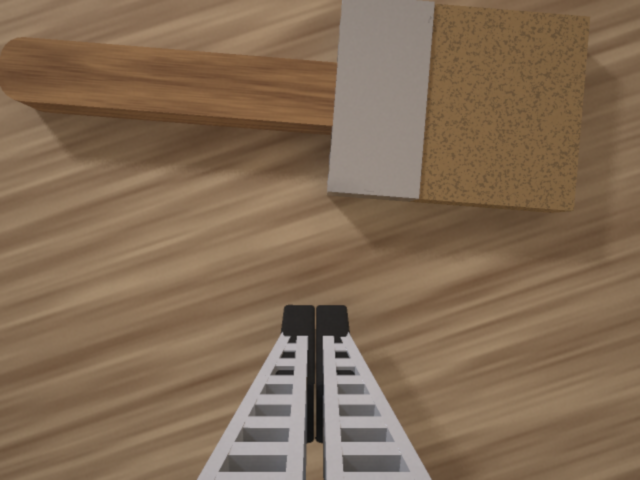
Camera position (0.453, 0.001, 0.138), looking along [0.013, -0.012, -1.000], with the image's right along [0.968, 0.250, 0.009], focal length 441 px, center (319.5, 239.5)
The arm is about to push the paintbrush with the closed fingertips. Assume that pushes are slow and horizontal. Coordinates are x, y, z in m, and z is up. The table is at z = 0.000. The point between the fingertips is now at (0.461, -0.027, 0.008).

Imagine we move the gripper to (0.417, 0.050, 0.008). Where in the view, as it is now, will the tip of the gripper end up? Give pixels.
(237, 42)

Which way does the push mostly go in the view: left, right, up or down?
up

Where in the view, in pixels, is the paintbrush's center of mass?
(355, 102)

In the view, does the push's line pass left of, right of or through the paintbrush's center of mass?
Left of it

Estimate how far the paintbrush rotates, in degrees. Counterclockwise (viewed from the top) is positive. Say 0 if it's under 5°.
-23
